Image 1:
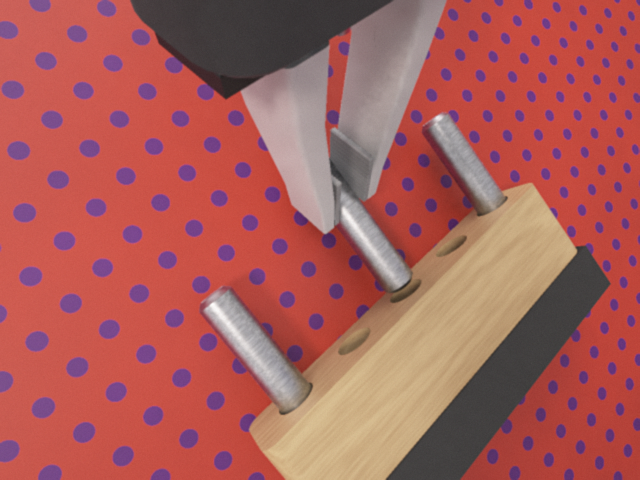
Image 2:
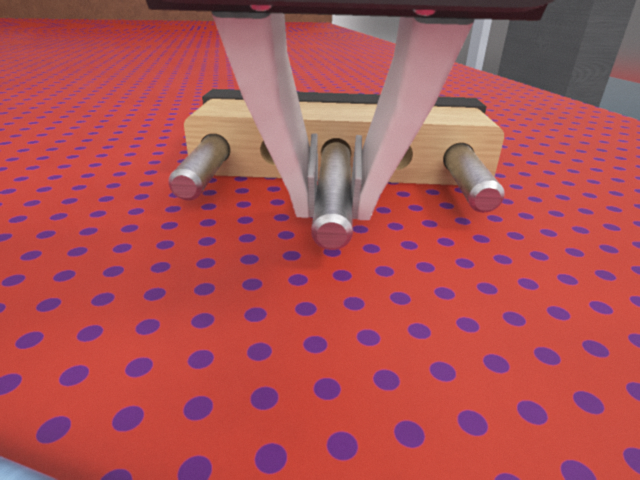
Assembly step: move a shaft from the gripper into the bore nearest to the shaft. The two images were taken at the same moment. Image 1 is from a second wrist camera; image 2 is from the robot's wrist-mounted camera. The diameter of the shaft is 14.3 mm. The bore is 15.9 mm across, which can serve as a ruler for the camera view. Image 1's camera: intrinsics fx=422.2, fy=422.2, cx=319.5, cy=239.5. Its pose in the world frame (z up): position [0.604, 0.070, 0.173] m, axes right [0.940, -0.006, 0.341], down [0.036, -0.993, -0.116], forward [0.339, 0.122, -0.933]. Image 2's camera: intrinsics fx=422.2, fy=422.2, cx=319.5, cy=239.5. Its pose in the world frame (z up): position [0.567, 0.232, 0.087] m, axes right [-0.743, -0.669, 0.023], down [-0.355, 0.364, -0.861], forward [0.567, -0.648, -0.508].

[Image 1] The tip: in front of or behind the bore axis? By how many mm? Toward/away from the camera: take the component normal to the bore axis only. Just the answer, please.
0.1 mm in front
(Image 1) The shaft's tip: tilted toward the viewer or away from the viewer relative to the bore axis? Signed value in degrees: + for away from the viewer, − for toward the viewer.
-0.3
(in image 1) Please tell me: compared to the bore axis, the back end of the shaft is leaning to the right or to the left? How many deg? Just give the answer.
0.1° right
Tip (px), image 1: [401, 285]
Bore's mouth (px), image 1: [405, 290]
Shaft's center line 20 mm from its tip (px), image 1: [373, 247]
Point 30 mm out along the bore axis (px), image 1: [363, 234]
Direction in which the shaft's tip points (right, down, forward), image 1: [0.60, 0.79, 0.12]
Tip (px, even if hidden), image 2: [336, 155]
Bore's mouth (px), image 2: [336, 153]
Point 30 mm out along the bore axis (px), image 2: [335, 175]
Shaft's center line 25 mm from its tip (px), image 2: [335, 173]
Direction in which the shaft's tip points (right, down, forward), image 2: [0.05, -0.51, 0.86]
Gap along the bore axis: 3.1 mm
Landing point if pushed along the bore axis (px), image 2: [336, 153]
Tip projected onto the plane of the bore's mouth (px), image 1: [405, 291]
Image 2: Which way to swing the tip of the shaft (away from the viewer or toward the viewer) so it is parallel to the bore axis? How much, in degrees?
0.2° away
